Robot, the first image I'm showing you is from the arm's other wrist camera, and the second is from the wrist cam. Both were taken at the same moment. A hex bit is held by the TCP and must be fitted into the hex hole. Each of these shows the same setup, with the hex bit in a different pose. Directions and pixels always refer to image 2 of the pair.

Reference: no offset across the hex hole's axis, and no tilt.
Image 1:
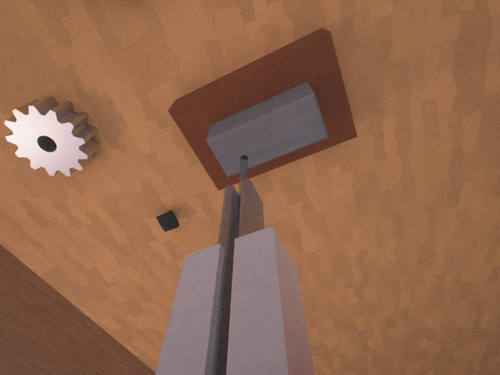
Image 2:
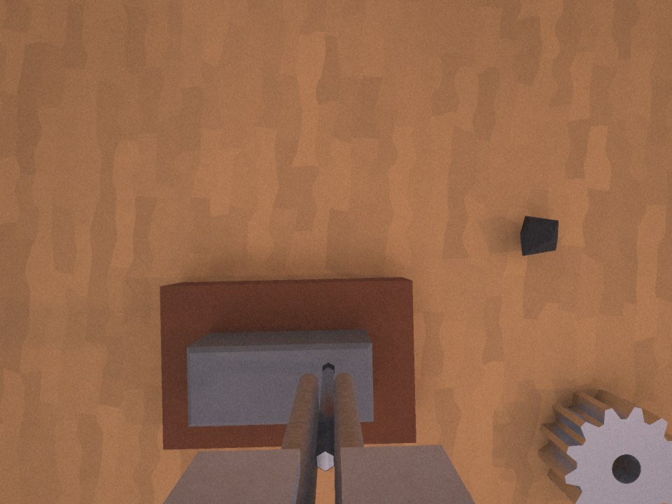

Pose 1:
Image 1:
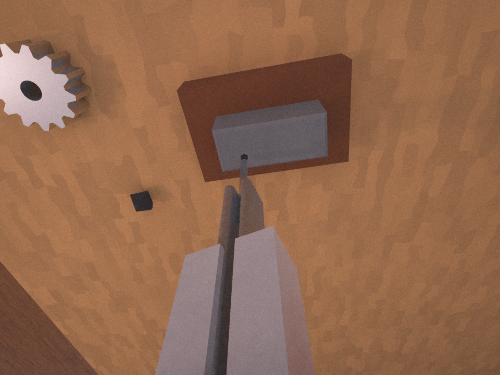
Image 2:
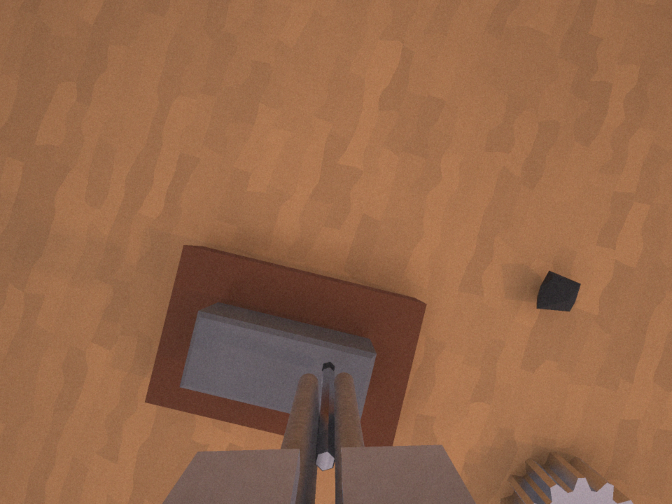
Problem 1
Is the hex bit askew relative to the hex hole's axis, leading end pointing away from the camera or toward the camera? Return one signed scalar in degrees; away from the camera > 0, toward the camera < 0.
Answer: 0

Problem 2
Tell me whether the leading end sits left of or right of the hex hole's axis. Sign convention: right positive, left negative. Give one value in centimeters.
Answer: 0.00

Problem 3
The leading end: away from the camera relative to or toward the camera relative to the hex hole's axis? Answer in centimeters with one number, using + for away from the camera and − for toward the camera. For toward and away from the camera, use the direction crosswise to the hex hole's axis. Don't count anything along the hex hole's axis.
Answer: 0.00
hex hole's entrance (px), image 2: (328, 368)

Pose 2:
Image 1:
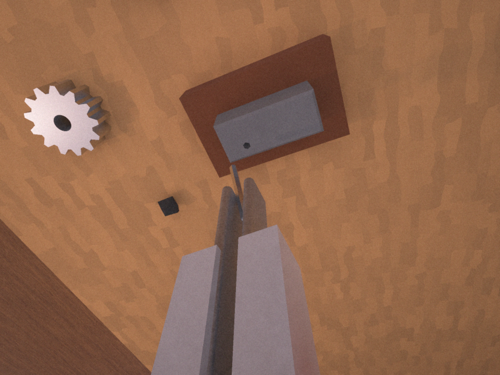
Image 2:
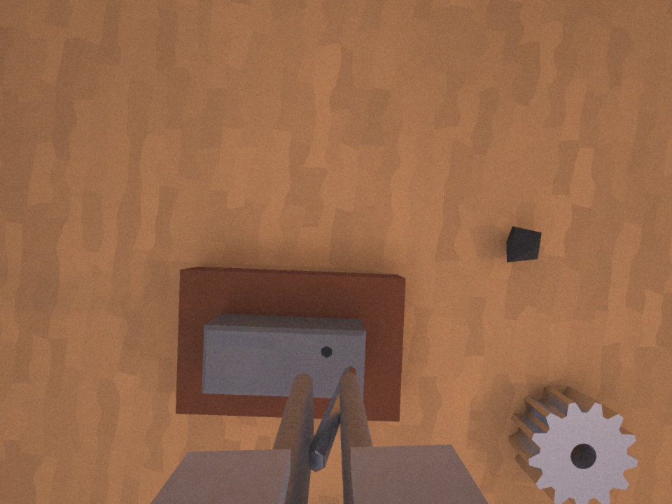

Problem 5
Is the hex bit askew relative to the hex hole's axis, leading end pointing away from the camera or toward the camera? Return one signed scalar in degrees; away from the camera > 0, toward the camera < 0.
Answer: 1

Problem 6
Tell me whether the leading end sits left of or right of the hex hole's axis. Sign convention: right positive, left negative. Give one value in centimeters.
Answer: 0.92
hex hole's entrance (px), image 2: (326, 351)

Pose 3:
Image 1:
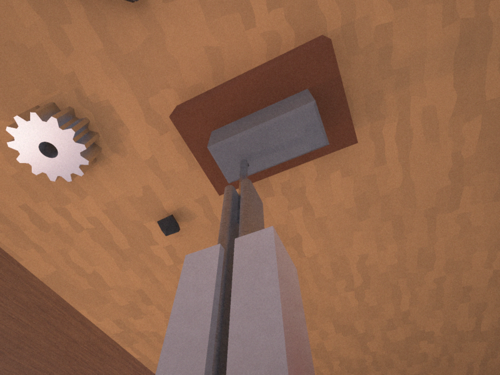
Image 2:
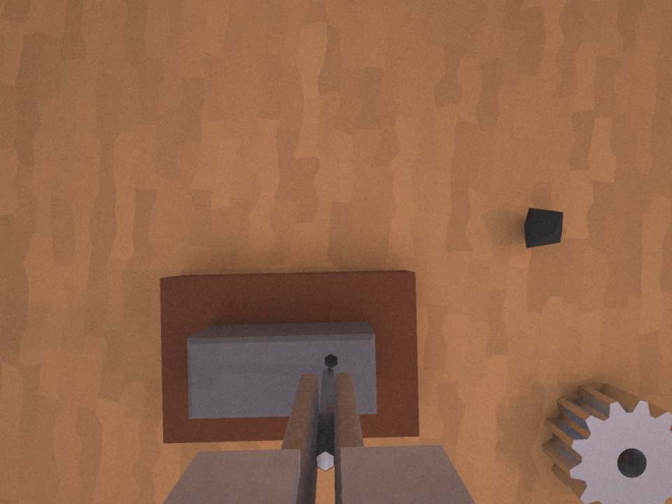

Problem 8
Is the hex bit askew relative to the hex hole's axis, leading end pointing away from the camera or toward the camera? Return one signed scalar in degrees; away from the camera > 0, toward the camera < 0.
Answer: 0

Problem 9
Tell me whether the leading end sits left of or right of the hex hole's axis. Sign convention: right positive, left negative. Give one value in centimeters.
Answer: -0.09

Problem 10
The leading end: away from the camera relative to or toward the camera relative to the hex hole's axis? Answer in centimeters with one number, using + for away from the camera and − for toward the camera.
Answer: 0.39
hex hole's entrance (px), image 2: (331, 361)
